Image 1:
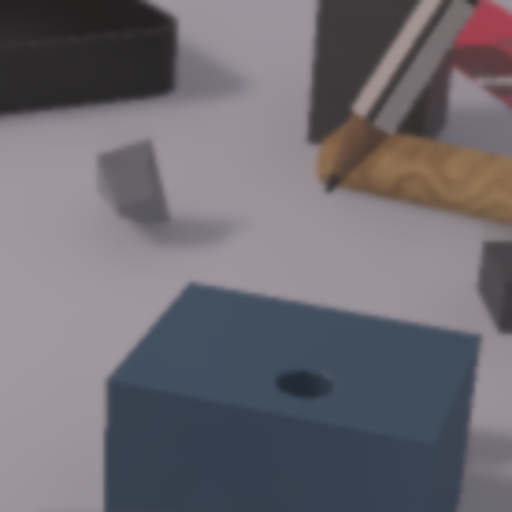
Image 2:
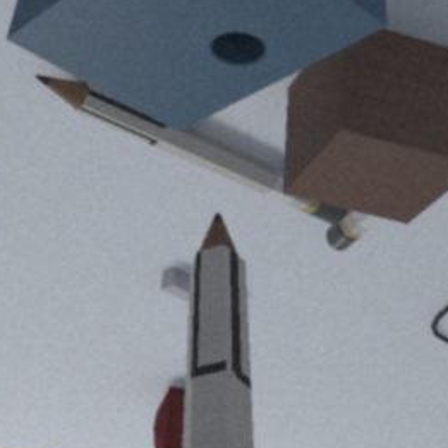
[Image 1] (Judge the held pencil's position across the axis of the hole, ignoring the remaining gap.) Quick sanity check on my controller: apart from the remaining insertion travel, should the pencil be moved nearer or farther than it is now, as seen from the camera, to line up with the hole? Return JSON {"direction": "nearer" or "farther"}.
{"direction": "nearer"}
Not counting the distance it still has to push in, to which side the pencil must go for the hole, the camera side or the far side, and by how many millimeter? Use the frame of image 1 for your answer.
To the camera side, 1.5 mm.
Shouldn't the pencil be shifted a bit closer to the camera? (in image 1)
Yes
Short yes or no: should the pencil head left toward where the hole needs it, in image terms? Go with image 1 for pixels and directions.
Yes
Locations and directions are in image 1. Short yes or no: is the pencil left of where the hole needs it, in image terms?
No
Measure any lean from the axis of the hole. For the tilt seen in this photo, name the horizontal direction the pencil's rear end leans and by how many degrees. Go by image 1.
Right, 28.3°
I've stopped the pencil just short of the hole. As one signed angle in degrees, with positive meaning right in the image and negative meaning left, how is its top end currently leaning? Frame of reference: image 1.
28.3°
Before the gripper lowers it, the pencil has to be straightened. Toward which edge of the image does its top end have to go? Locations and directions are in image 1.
Left
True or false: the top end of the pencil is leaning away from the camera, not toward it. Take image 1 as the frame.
True
